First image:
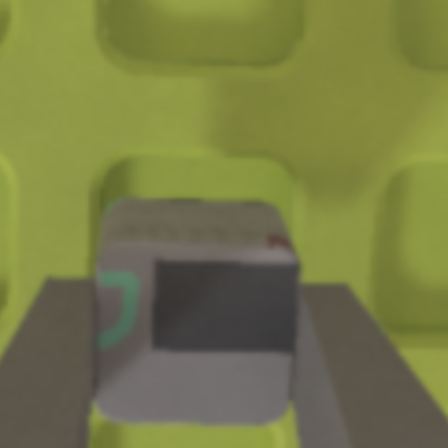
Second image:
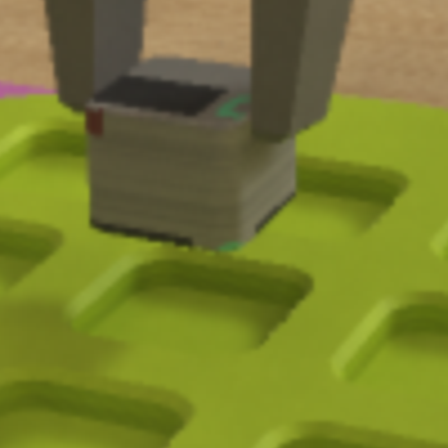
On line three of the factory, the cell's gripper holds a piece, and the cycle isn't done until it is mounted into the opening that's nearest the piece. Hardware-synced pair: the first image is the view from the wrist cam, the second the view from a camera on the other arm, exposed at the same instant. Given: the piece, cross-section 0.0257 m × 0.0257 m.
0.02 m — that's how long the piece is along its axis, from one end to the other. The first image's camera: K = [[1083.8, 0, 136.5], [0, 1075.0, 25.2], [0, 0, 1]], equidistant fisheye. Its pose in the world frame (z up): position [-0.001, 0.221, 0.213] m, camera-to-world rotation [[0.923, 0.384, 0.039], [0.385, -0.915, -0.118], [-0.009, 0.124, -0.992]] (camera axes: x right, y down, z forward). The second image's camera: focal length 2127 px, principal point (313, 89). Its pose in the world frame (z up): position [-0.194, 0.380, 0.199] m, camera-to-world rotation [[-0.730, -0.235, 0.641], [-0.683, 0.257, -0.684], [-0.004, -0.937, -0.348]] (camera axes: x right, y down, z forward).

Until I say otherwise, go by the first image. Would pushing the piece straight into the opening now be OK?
Yes. It's lined up and straight, so push it straight in.
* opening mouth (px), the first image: (195, 251)
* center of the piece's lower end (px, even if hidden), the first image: (190, 282)
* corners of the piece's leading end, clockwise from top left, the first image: (106, 198), (281, 203), (269, 360), (102, 356)
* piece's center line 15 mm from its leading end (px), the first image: (194, 322)
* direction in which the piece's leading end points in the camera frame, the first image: [0.01, -0.12, 0.99]
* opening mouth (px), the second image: (189, 298)
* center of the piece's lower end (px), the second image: (194, 211)
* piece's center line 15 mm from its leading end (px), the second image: (191, 121)
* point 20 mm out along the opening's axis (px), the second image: (186, 181)
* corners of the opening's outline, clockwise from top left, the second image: (57, 323), (145, 245), (316, 275), (238, 357)
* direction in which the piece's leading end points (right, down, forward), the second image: [0.00, 0.94, 0.35]
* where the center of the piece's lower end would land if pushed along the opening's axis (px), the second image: (196, 301)
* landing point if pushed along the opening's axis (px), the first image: (186, 248)
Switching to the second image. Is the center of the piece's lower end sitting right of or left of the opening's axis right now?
right
